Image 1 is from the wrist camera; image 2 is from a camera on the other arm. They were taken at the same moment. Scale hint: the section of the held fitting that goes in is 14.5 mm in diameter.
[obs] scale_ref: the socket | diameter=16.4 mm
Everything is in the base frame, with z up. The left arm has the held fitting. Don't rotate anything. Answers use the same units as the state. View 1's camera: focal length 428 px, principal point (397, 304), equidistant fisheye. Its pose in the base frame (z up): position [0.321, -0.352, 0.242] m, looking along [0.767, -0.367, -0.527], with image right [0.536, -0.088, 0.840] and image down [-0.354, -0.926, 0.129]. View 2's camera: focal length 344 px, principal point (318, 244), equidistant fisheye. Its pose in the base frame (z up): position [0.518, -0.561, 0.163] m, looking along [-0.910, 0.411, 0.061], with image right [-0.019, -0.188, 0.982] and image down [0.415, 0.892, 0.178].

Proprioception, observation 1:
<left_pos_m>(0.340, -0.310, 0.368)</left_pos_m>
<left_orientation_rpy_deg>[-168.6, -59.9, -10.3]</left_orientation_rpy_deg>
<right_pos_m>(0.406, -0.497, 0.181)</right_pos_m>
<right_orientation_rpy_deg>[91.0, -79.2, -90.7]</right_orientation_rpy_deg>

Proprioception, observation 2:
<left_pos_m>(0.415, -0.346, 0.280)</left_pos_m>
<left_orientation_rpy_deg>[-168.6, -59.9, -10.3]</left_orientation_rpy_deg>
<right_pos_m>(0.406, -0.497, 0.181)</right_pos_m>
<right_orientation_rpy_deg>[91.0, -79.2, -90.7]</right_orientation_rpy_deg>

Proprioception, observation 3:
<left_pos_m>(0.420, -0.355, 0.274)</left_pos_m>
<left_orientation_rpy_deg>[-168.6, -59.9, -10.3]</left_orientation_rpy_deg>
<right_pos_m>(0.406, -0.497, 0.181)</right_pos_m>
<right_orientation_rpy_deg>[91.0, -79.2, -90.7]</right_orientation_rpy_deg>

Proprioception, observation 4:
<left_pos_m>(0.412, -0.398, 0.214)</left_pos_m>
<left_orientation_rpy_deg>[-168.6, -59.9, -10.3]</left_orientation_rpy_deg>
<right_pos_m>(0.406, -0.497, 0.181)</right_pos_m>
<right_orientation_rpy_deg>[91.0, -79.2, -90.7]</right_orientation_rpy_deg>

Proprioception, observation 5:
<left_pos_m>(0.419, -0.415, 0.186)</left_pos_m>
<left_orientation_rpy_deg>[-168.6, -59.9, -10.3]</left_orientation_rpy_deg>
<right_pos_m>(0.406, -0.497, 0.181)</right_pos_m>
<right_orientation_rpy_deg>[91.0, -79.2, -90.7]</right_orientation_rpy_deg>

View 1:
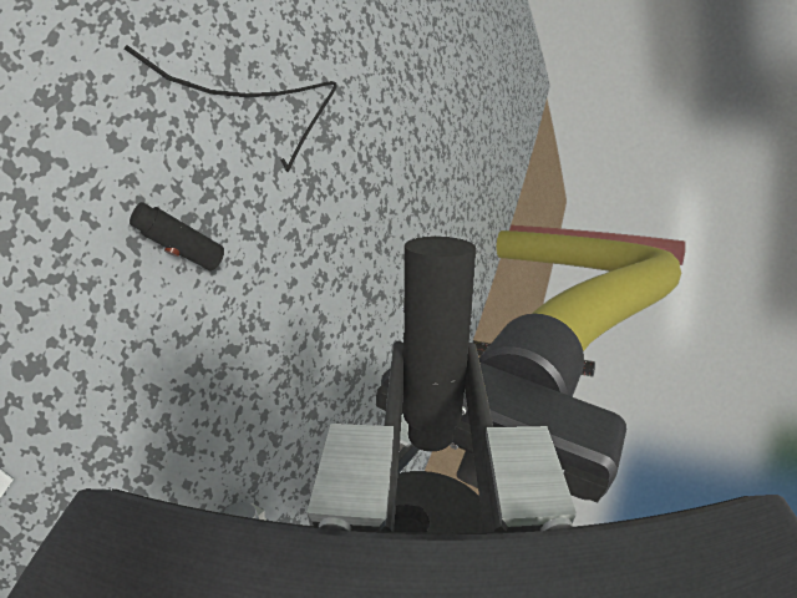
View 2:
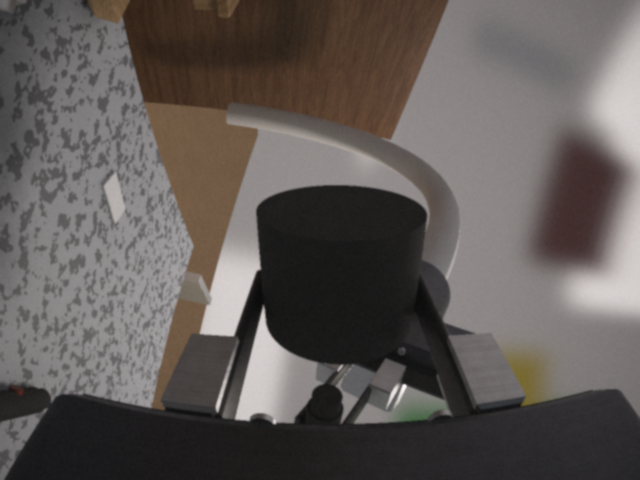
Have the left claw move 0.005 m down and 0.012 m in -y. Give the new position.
(0.419, -0.427, 0.181)
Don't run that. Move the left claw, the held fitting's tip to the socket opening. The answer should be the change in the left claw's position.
(-0.004, -0.044, -0.010)
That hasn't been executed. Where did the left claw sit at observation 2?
(0.415, -0.346, 0.280)
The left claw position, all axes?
(0.419, -0.415, 0.186)
